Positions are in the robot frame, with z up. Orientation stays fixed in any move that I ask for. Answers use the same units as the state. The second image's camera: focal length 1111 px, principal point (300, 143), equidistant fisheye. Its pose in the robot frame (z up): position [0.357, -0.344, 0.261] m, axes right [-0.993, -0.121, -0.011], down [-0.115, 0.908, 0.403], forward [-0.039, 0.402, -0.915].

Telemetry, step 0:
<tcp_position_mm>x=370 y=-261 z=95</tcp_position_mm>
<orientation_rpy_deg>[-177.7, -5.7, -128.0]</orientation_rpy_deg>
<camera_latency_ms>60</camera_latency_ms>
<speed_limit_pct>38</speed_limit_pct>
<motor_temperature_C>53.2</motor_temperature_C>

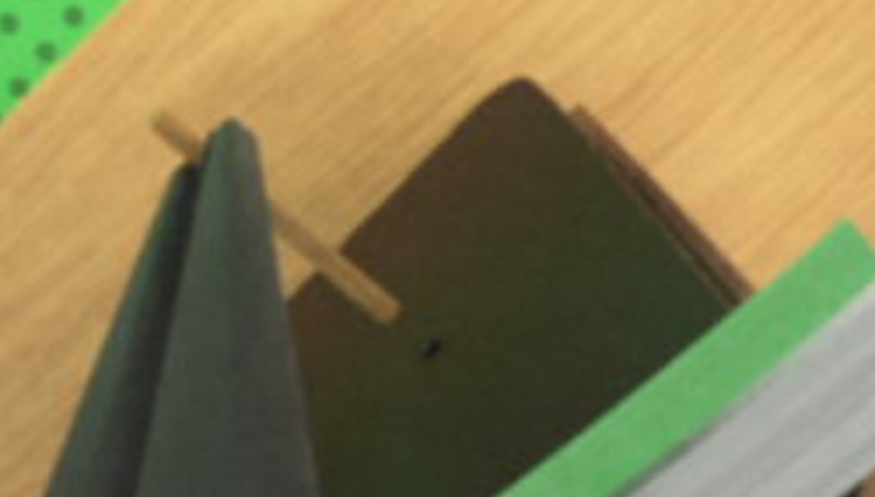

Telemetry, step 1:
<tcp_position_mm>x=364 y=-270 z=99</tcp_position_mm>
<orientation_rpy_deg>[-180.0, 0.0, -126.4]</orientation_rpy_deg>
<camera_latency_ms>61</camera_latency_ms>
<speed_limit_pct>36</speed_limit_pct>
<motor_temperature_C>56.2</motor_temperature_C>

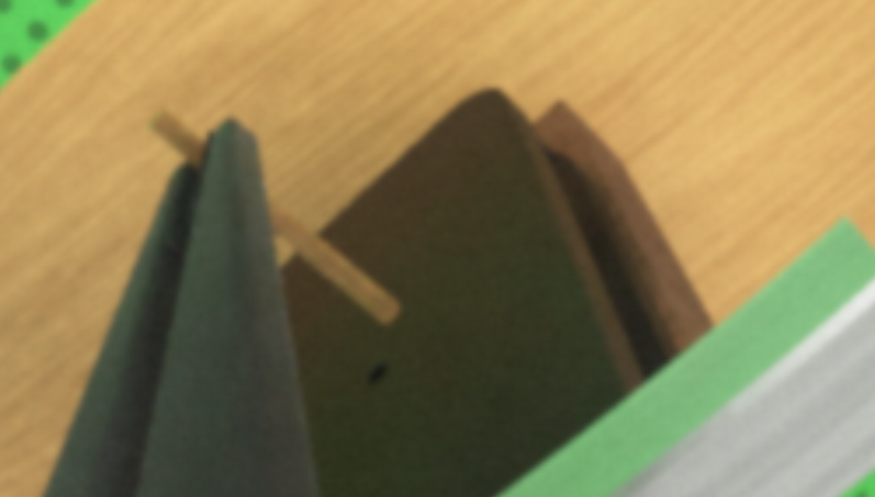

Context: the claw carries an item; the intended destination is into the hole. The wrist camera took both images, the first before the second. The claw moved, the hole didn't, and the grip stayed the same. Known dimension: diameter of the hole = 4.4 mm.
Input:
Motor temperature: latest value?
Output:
56.2 C
